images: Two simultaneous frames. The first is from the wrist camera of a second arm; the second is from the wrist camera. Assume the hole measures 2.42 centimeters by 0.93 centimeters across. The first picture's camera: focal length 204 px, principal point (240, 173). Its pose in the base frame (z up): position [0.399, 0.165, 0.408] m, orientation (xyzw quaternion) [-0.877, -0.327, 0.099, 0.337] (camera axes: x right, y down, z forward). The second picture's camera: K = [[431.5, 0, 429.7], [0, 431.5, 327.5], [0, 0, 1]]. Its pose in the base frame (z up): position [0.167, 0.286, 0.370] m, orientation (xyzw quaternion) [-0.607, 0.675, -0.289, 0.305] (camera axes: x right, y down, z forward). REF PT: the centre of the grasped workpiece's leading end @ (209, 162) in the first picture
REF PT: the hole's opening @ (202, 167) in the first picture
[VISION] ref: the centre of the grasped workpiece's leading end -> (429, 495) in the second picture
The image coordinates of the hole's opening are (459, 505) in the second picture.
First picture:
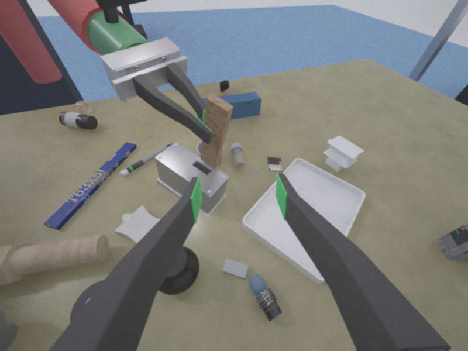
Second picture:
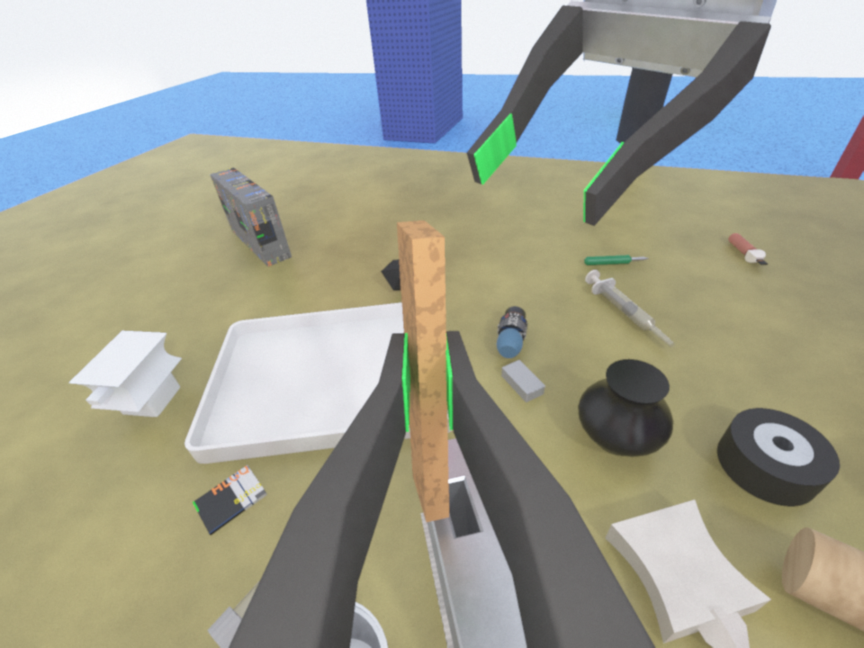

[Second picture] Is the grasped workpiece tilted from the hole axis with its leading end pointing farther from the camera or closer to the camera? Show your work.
If it were straight, the grasped workpiece would be seen about 38° from end-on
It's seen about 44° from end-on
Its rear end leans 44 - 38 = 6° farther from the camera, so its leading end points closer to the camera
Answer: closer

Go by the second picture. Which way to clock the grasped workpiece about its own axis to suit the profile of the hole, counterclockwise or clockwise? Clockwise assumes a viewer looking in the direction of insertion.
clockwise

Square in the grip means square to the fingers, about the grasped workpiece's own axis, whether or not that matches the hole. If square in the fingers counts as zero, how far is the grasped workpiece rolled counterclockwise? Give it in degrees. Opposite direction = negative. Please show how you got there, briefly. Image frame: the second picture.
Across its leading end, its midline runs from (418, 497) to (440, 493)
Square in the fingers, that would run from (418, 496) to (441, 495)
So it's rolled about 12° counterclockwise
Answer: 12

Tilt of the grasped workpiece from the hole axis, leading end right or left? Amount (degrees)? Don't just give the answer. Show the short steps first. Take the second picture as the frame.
Leading end at (429, 495)
50 mm back along its center line: (425, 386)
If it were straight, that would be at (415, 395)
The difference has a component of 10.6 px right
At about 2.99 px/mm, that's 10.6 / 2.99 = 3.5 mm
Its rear end leans asin(3.5 / 50) = 4° that way, so its leading end points left
Answer: left, 4°

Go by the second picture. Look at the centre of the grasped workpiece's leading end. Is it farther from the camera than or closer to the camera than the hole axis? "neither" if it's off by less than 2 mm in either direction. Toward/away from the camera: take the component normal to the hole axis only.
farther
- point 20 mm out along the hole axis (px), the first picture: (202, 157)
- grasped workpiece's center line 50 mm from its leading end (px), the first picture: (213, 138)
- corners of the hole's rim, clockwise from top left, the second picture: (441, 483), (463, 478), (480, 529), (455, 536)
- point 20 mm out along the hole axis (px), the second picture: (456, 469)
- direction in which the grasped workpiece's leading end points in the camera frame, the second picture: [0.03, 0.91, 0.42]
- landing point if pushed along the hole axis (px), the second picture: (431, 503)
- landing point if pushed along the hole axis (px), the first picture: (209, 164)

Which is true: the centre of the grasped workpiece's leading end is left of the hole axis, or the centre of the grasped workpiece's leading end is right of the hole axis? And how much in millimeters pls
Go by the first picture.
right, 9.2 mm
